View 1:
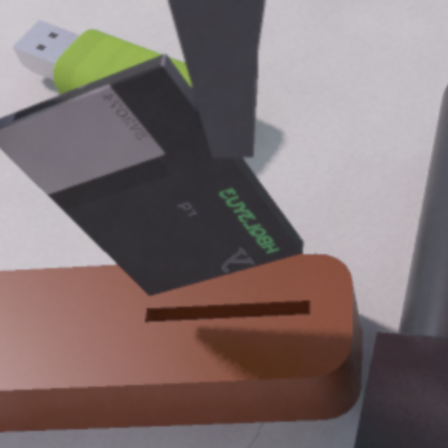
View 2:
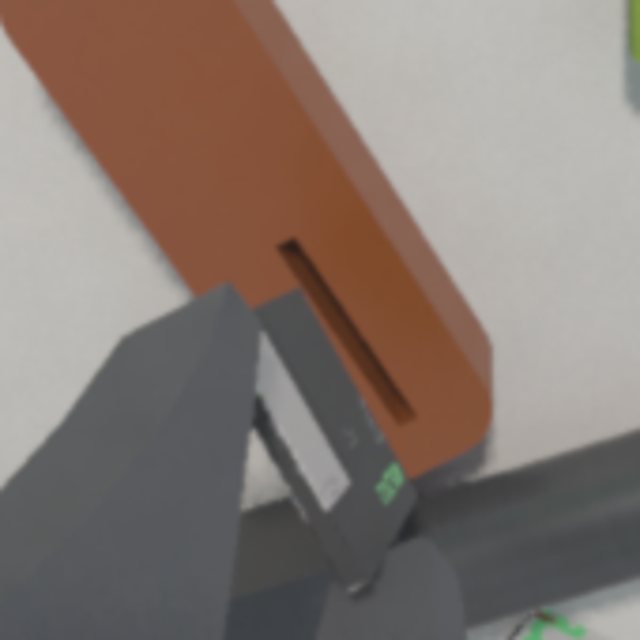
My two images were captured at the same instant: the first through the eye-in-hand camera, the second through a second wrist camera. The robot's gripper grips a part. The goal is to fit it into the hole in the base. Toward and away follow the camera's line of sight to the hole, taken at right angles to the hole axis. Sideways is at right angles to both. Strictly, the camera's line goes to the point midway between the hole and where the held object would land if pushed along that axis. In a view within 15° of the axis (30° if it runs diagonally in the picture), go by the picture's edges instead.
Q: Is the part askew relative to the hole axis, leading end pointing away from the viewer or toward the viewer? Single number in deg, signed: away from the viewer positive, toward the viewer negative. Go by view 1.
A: -12

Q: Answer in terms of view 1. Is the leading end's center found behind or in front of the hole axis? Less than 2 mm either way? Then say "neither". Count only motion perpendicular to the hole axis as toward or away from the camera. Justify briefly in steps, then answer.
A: View 1: leading end at [225, 270], hole at [227, 311]
View 2: leading end at [350, 396], hole at [348, 334]
Let g be the gap along the axis, d the offset away from view 1's camera, and s the offset to the right in view 1
s ≈ 1.9 mm
In view 1 it looks 5.1 mm out along the axis: 0.58 g + 0.82 d - 0.01 s = 5.1
In view 2 it looks 6.0 mm out along the axis: 0.44 g - 0.81 d + 0.38 s = 6.0
Solving: g = 10.2 mm, d = -1.0 mm
Final answer: neither

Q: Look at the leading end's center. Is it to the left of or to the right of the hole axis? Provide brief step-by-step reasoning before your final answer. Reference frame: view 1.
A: Leading end at [225, 270], hole at [227, 311]
Gap along the axis ≈ 10.3 mm
Pushed straight in, it lands at [241, 311]
Its miss has a component of 13.2 px to the right
Scale that way ≈ 6.94 px/mm
Offset = 13.2 / 6.94 = 1.9 mm
Final answer: Right

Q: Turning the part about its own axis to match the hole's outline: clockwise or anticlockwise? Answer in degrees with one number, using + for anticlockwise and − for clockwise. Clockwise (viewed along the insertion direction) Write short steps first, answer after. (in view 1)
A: Across its leading end, its midline runs from [151, 291] to [304, 248]
Matched to the hole, that would run from [151, 291] to [304, 248]
So it's rolled about 0°
Final answer: 0
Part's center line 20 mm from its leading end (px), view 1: [137, 169]
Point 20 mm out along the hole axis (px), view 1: [190, 226]
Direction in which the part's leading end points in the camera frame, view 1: [0.41, 0.52, 0.75]
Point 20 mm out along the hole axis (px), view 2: [331, 427]
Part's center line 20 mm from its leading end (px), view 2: [312, 432]
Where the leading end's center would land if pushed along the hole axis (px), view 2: [358, 350]
